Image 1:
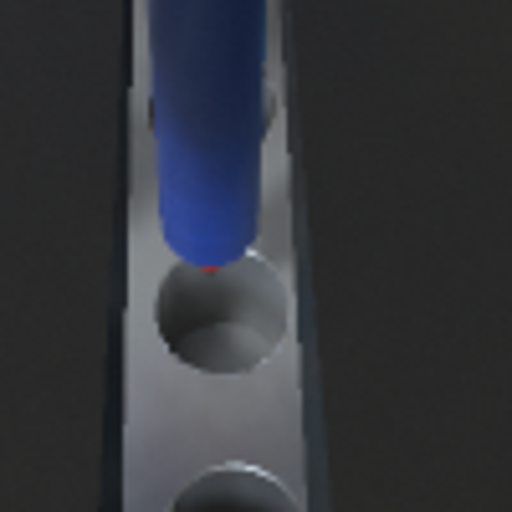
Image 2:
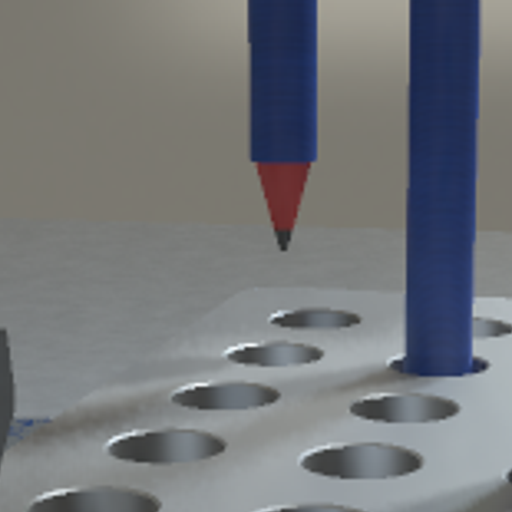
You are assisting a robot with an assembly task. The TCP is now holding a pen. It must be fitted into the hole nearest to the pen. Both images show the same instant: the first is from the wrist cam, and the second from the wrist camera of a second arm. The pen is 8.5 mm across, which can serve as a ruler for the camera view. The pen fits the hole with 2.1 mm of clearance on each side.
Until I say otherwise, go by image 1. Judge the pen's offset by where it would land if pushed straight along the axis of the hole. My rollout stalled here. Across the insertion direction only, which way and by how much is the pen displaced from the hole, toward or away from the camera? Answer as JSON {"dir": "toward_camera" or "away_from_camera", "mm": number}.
{"dir": "toward_camera", "mm": 1.1}
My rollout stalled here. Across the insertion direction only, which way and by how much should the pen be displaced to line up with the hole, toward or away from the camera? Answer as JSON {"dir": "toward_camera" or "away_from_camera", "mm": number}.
{"dir": "away_from_camera", "mm": 1.1}
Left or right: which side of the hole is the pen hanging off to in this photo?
left
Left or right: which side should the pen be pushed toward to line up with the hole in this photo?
right
